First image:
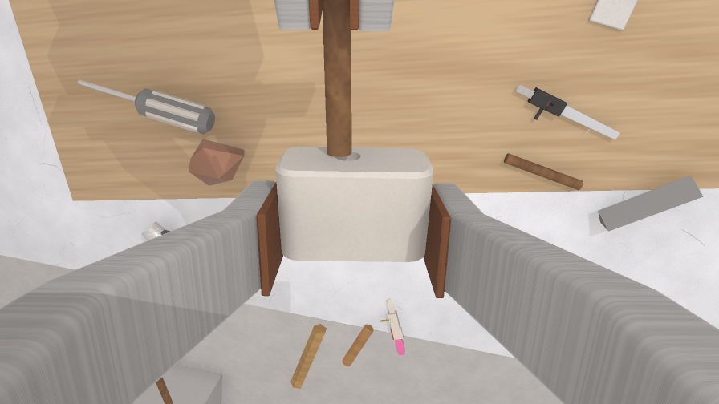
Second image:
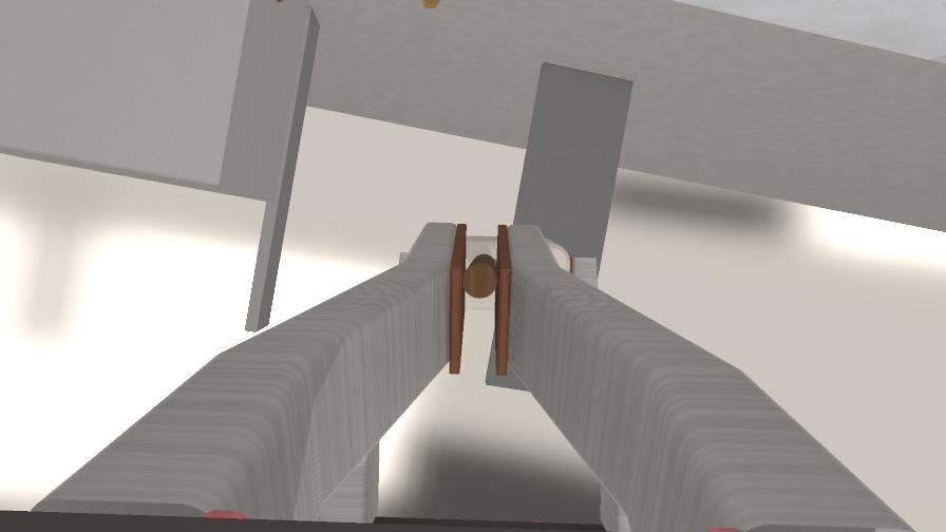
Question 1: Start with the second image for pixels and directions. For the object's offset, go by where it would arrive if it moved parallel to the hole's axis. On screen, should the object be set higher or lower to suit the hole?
lower
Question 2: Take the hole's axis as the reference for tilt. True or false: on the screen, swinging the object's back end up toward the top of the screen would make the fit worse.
True
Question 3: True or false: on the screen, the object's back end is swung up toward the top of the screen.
True
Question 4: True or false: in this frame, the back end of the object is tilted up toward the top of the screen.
True
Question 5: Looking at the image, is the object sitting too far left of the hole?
Yes
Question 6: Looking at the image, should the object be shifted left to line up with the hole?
No
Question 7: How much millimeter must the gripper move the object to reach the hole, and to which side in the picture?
2.3 mm to the right
